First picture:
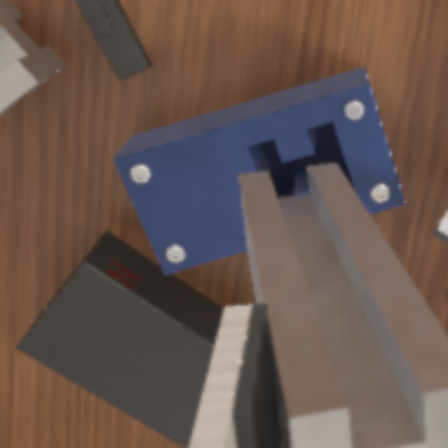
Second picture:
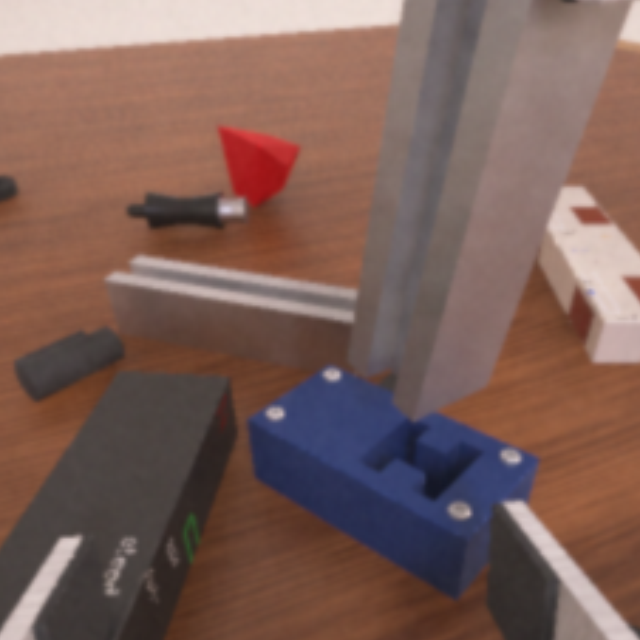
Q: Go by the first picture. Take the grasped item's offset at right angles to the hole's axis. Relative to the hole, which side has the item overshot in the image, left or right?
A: Left

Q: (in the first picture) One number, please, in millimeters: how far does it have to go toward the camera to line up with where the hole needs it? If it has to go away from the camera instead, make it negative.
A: +2 mm

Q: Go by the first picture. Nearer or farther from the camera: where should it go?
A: nearer

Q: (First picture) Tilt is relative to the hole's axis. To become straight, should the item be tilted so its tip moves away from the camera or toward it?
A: It should be tilted so its tip moves toward the camera.

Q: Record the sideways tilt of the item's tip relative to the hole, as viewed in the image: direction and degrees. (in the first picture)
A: Left, 9°

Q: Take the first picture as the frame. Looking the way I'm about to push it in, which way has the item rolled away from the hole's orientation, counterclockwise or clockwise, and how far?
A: Clockwise, 13°.
